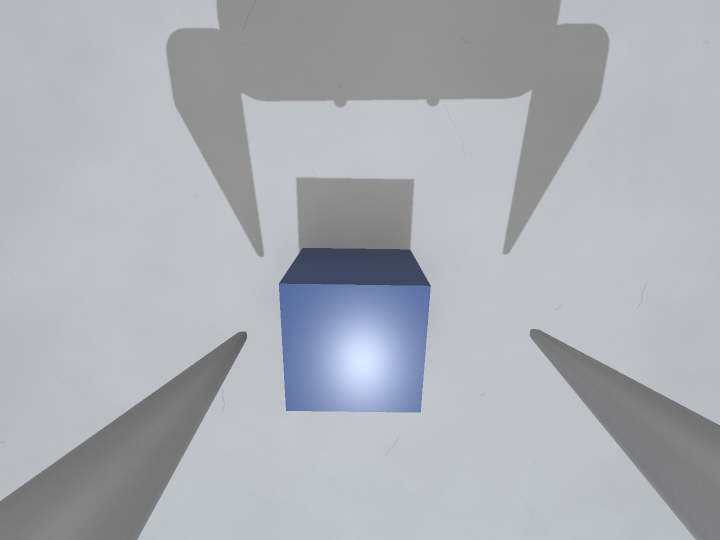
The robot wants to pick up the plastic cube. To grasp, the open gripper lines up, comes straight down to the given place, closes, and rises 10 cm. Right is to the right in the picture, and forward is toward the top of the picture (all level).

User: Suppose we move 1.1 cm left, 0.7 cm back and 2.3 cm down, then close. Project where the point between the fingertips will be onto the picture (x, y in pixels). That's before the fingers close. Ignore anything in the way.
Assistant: (358, 324)

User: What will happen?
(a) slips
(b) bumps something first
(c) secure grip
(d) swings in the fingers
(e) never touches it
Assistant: c

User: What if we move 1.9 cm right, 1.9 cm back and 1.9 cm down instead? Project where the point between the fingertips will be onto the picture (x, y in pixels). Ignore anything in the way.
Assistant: (425, 352)

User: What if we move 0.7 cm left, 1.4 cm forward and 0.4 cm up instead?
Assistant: (371, 305)
